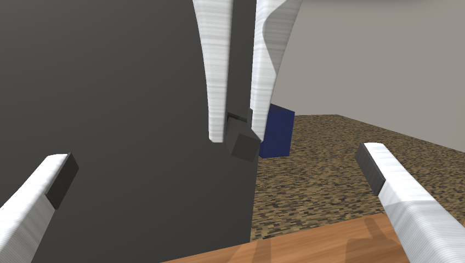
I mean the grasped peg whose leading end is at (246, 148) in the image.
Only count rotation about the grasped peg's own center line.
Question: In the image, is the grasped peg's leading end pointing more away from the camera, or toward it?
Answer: Toward
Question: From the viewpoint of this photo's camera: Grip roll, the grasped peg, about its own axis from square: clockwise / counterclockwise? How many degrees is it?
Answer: Clockwise, 16.7 degrees
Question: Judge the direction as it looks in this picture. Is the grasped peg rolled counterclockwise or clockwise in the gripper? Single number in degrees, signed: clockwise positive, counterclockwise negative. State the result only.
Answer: +16.7
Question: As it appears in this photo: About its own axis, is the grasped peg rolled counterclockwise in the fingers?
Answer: No
